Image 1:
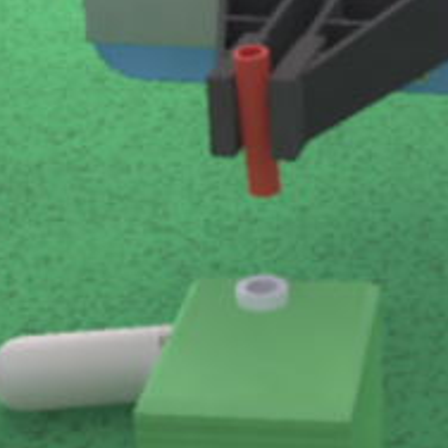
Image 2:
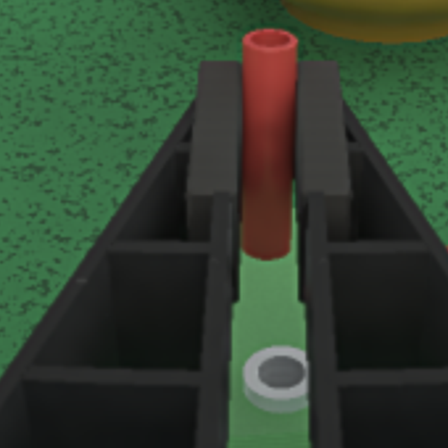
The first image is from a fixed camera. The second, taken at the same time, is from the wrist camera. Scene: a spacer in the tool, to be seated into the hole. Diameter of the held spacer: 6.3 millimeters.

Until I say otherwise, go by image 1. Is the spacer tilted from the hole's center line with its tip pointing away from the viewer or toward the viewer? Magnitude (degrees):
away, 6°

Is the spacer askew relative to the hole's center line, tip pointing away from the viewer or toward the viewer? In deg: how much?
away, 6°

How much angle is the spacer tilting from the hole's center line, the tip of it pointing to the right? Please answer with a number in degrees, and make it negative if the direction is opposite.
3

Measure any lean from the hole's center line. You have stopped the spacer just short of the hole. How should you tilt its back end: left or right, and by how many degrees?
Right, 3°

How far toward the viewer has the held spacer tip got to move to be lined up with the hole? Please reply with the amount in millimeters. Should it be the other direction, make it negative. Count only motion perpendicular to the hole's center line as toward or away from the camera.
-1.8
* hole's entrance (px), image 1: (261,286)
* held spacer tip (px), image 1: (264,189)
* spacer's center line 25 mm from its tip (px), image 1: (252,69)
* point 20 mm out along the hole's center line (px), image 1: (256,192)
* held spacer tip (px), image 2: (266,246)
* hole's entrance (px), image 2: (281,372)
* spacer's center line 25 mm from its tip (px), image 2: (269,65)
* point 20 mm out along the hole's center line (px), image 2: (282,261)
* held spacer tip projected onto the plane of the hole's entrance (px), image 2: (266,365)
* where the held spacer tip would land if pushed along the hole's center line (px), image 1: (269,290)
